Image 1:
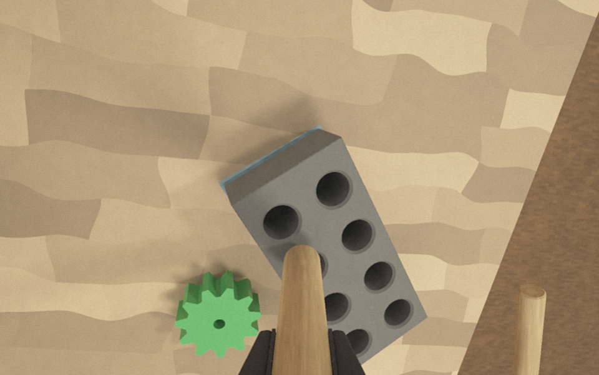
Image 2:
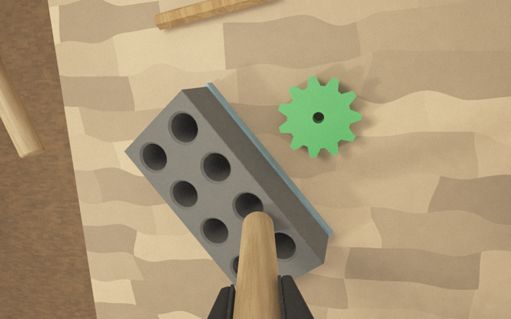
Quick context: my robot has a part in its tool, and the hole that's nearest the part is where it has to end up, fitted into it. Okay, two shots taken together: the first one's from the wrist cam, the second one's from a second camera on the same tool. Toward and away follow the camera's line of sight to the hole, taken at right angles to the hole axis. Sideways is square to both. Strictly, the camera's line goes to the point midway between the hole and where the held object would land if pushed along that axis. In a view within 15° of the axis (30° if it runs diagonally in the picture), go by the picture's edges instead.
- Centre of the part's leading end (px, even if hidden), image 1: (301, 260)
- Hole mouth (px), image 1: (309, 268)
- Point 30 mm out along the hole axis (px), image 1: (330, 300)
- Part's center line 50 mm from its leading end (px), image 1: (301, 322)
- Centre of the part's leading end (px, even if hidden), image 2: (258, 224)
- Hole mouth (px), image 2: (248, 207)
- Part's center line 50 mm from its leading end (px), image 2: (258, 278)
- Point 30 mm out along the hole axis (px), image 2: (229, 231)
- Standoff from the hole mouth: 6 mm
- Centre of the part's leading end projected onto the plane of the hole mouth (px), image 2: (260, 220)
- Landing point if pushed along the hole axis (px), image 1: (298, 255)
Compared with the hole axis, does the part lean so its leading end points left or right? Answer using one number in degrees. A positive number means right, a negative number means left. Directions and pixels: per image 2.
-13.7
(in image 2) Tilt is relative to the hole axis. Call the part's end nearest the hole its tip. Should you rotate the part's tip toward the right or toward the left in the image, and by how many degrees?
Toward the right, 13.7°
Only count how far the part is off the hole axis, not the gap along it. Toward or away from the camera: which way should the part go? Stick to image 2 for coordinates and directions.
Toward the camera
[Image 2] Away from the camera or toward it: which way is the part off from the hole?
away
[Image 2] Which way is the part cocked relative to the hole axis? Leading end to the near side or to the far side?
Far side
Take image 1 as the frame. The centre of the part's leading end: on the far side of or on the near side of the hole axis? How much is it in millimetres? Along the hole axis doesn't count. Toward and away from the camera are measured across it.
Near side, 11 mm
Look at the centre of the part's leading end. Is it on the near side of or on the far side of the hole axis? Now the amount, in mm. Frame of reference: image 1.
Near side, 11 mm
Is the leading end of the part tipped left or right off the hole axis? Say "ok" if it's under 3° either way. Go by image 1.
Right
